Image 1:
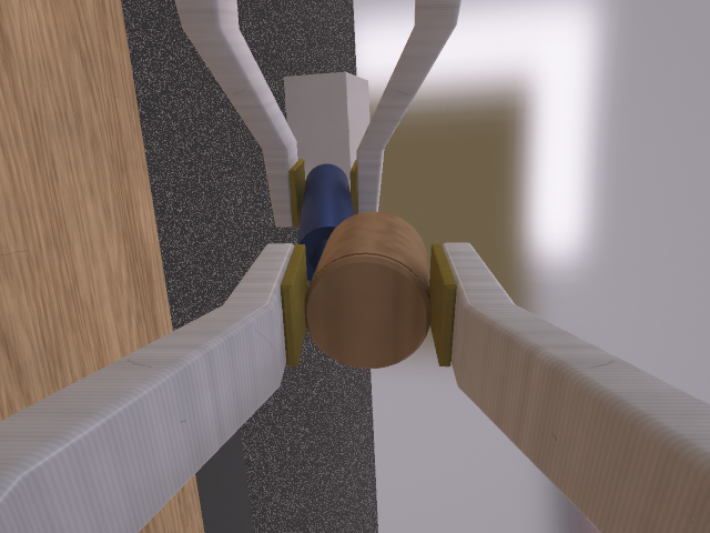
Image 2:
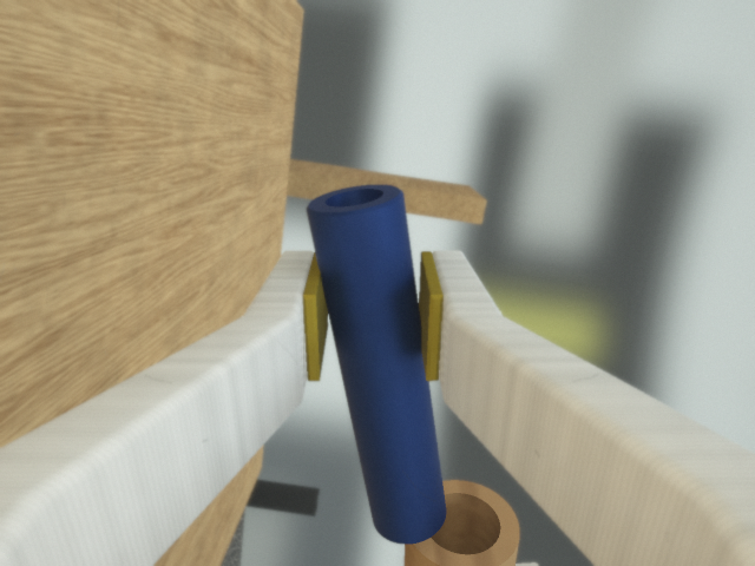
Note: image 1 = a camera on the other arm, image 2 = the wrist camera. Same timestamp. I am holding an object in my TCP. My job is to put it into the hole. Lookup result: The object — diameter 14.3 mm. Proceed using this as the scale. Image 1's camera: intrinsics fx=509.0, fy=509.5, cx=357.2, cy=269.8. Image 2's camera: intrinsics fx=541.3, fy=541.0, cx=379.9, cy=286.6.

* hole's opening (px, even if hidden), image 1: (375, 260)
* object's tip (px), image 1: (328, 257)
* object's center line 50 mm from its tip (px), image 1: (327, 195)
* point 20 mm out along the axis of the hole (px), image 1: (380, 228)
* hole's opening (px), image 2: (461, 521)
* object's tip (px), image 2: (409, 512)
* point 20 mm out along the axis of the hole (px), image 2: (469, 439)
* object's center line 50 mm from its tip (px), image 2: (367, 275)
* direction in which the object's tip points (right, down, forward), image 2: [0.15, 0.90, 0.41]
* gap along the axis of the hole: 2.0 mm
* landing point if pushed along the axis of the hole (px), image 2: (408, 520)
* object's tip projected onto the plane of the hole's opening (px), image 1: (327, 261)
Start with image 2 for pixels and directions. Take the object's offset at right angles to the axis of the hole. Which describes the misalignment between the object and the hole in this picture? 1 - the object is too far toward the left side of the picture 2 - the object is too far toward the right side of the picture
1
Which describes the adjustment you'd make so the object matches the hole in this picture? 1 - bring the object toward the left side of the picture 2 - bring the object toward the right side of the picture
2
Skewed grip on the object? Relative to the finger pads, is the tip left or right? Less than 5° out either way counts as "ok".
right
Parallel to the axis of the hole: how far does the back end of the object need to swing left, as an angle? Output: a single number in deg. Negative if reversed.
-9
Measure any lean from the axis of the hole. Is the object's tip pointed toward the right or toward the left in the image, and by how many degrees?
Toward the right, 9°
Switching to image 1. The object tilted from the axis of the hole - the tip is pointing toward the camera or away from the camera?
toward
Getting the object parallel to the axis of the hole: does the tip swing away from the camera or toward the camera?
away
